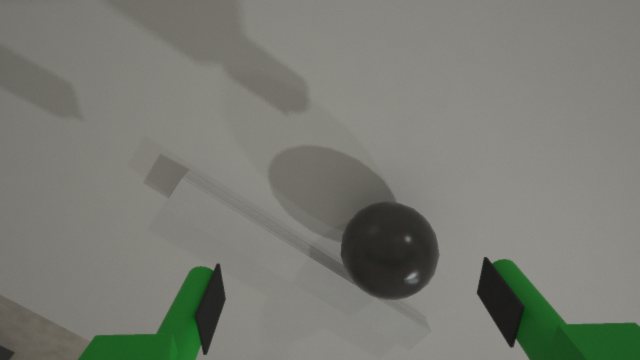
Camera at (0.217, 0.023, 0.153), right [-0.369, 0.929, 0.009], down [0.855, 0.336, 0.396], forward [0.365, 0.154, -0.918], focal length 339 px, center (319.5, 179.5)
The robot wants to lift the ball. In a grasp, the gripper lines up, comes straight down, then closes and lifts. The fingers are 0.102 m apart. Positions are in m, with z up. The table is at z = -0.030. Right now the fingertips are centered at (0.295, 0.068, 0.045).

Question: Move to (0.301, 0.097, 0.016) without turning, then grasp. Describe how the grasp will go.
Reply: It slips out of the fingers as they lift.

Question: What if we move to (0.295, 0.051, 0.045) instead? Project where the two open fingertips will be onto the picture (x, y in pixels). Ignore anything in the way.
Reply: (181, 268) and (442, 262)

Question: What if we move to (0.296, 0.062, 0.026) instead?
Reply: (219, 251) and (447, 246)

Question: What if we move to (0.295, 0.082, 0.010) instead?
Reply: (267, 241) and (471, 237)

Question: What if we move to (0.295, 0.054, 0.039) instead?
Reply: (192, 261) and (442, 255)

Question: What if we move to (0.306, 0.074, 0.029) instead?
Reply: (236, 280) and (461, 275)

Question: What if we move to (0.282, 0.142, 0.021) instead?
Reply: (393, 272) and (605, 267)
